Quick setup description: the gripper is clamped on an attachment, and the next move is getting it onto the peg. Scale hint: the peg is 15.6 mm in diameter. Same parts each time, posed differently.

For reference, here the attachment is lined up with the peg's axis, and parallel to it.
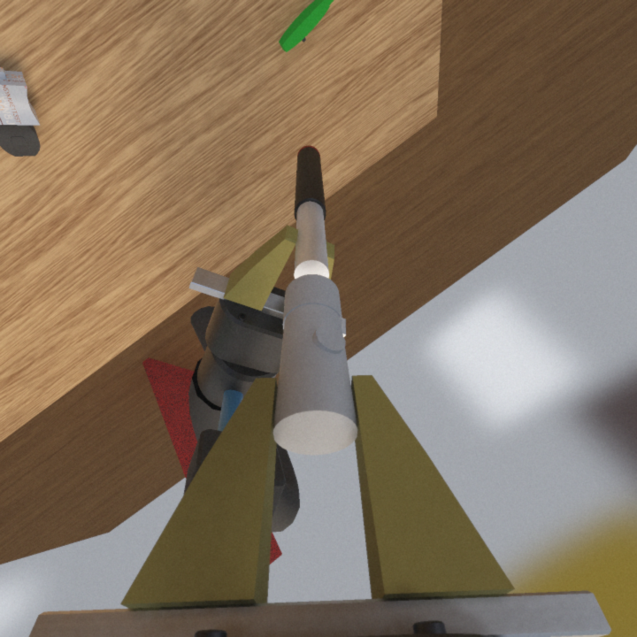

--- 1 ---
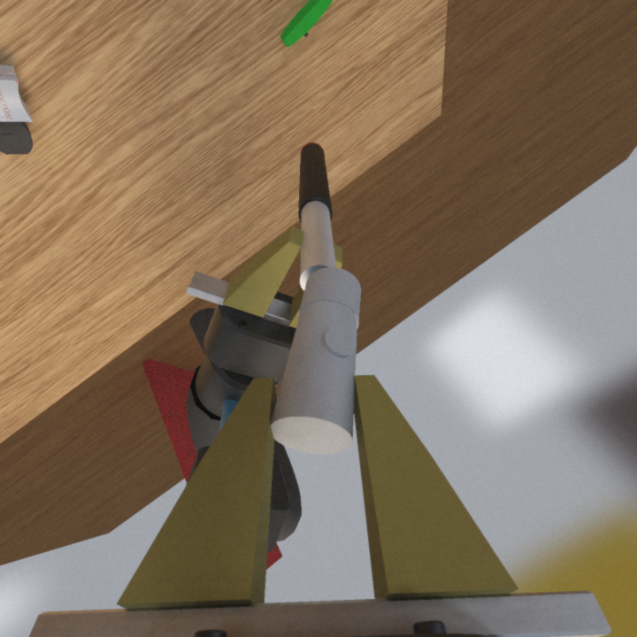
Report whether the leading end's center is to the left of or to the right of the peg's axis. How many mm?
5.6 mm right
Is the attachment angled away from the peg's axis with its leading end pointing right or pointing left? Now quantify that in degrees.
10° right
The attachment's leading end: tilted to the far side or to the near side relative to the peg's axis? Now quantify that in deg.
5° to the near side
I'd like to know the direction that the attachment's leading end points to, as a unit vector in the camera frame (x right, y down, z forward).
[0.13, -0.72, 0.68]

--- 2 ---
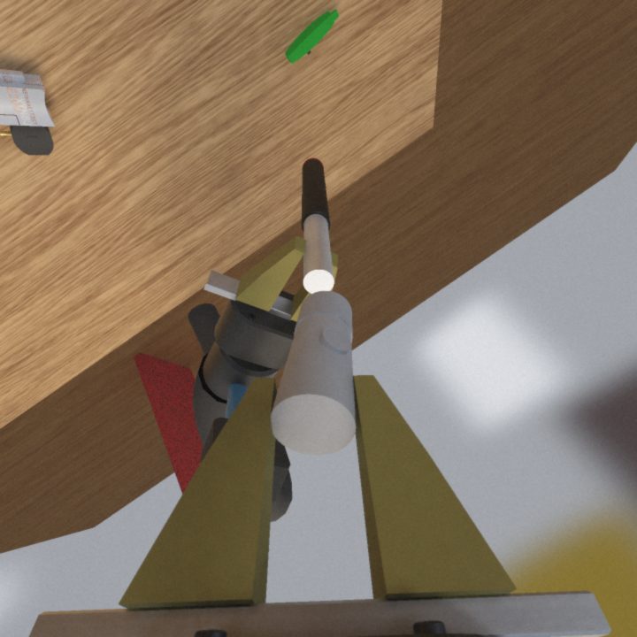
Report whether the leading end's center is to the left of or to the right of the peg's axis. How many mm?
2.5 mm right
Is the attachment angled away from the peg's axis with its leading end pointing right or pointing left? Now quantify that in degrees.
5° right
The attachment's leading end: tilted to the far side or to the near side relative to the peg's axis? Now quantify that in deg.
12° to the far side
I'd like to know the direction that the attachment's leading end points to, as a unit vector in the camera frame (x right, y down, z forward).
[0.08, -0.50, 0.86]

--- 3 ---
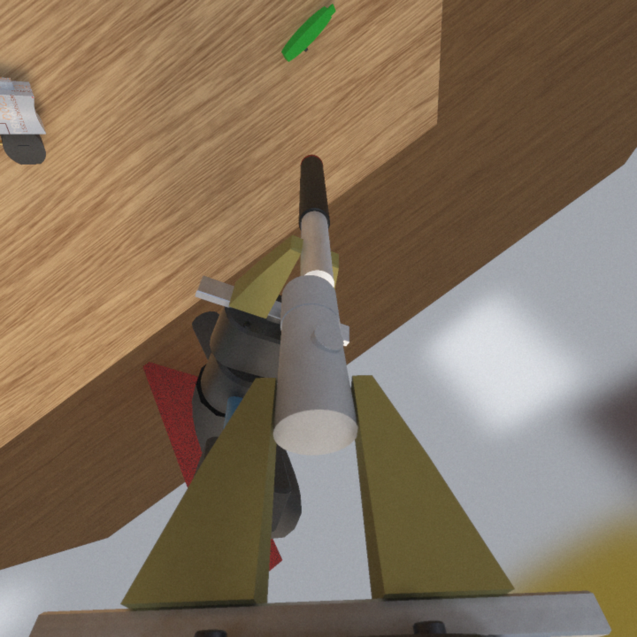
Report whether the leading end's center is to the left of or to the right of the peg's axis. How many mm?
3.7 mm left
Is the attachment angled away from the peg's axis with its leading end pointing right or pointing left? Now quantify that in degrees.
1° left
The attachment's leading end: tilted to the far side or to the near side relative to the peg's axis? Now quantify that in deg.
0°
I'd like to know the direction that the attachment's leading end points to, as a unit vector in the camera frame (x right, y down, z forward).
[-0.05, -0.65, 0.75]

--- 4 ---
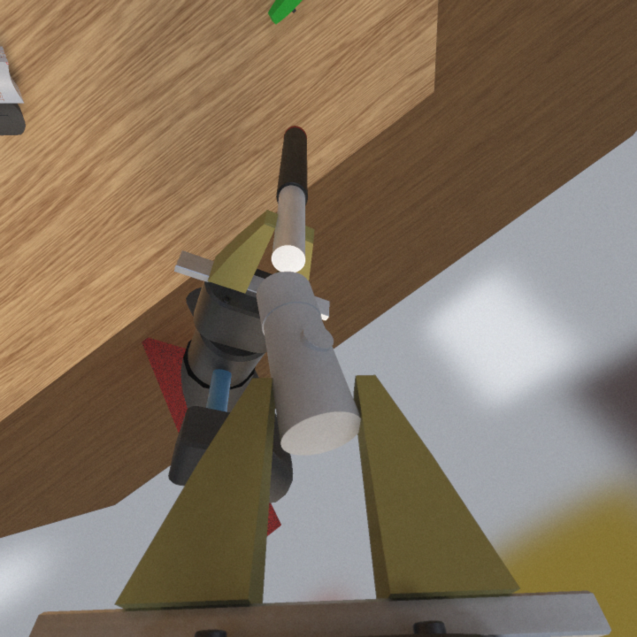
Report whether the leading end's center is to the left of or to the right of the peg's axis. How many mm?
1.0 mm left
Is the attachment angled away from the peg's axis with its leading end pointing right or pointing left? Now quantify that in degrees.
12° left
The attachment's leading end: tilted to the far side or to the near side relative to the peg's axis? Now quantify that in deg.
1° to the far side
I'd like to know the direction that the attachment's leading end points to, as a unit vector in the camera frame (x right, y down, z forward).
[-0.24, -0.69, 0.69]

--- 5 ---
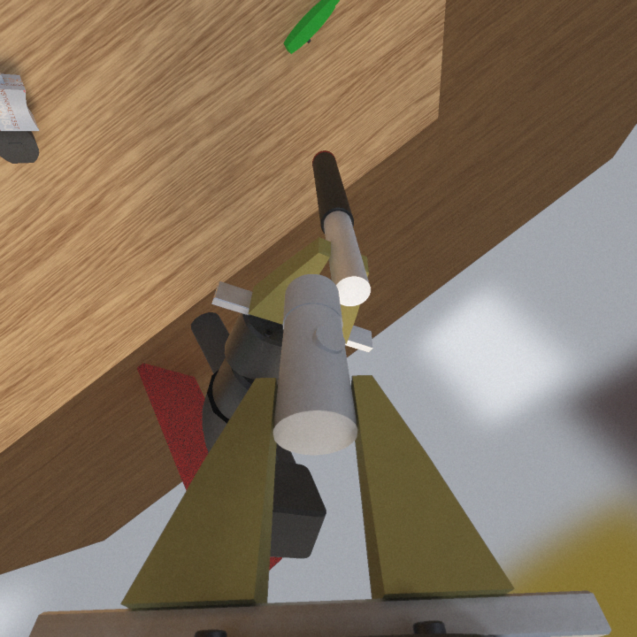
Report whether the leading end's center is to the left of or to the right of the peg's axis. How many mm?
16.7 mm left
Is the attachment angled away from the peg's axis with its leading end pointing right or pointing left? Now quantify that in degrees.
2° right
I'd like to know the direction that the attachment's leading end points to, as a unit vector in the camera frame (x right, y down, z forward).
[-0.03, -0.66, 0.75]

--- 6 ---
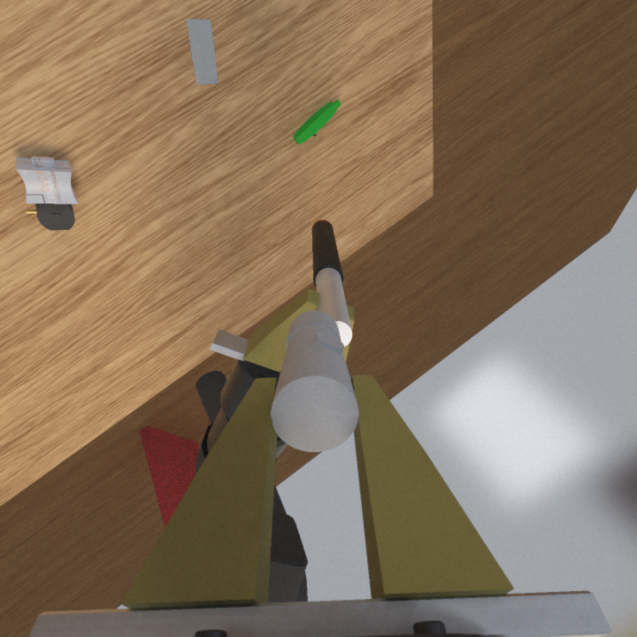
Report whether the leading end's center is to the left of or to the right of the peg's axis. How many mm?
9.4 mm left
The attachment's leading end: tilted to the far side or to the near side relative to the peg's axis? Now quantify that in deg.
13° to the far side
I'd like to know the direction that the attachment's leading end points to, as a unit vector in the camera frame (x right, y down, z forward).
[-0.02, -0.30, 0.95]

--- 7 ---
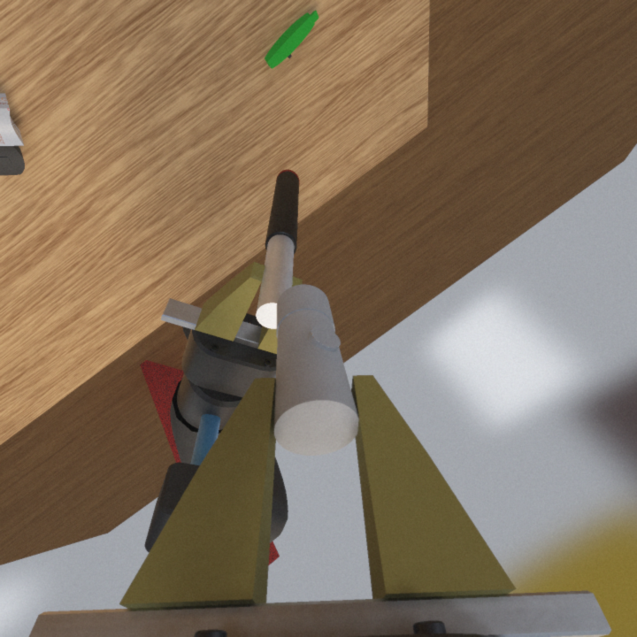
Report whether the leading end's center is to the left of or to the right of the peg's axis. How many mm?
12.7 mm right
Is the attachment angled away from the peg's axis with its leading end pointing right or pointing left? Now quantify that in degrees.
3° left
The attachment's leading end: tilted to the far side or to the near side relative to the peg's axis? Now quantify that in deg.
8° to the far side
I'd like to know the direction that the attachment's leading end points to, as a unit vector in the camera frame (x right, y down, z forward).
[-0.10, -0.56, 0.82]
